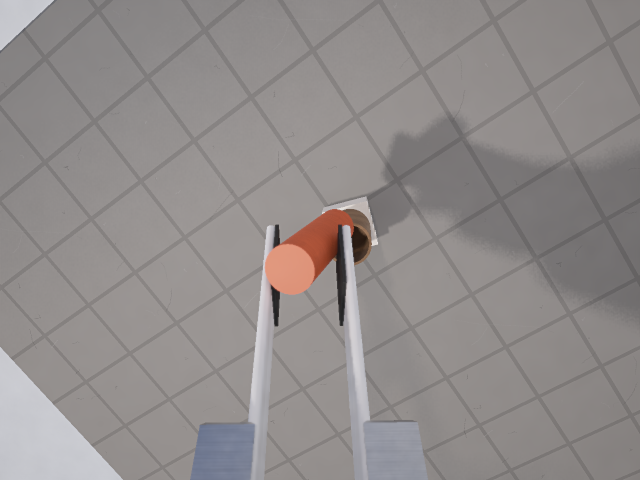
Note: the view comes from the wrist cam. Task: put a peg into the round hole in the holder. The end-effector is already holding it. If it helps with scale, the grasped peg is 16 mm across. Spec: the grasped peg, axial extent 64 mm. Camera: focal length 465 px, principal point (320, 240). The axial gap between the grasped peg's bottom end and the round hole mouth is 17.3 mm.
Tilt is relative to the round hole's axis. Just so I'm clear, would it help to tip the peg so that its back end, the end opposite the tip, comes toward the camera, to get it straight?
No
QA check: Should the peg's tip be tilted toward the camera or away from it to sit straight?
The tip should be tilted 1.9° toward the camera.
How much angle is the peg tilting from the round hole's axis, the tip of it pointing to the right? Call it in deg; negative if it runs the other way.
10.1
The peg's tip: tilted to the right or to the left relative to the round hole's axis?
Right
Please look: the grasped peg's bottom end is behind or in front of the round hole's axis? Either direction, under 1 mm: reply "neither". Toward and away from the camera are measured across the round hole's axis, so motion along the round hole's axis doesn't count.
In front
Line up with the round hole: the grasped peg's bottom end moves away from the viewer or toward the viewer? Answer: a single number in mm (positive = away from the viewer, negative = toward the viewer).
12.4
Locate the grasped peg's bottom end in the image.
(335, 227)
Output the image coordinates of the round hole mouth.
(348, 244)
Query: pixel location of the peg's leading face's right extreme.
(353, 230)
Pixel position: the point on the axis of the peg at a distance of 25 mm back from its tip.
(321, 240)
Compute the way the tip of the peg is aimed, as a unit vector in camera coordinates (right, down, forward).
[0.25, -0.23, 0.94]
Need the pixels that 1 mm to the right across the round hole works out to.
2.1
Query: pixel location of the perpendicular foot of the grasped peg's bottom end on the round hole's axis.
(347, 256)
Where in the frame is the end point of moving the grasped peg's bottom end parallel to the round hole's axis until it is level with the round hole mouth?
(337, 217)
